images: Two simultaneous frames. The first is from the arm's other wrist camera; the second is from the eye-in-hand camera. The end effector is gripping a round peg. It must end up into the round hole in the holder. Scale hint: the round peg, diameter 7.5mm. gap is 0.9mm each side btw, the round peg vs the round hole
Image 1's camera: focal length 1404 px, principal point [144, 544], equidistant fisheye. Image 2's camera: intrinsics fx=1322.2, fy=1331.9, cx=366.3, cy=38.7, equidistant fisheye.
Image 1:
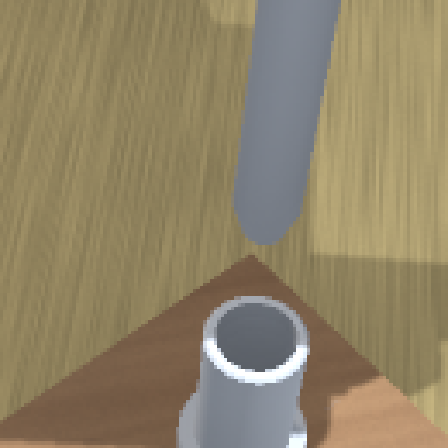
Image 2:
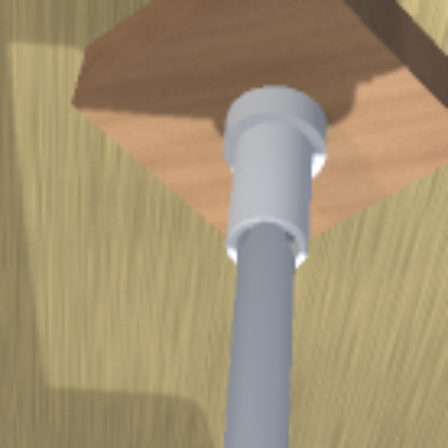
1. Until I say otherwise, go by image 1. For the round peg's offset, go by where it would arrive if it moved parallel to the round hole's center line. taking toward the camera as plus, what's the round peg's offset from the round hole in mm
-9.9 mm

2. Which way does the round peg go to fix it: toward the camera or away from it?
Toward the camera, 9.9 mm.

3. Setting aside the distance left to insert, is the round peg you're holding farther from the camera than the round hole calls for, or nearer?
Farther
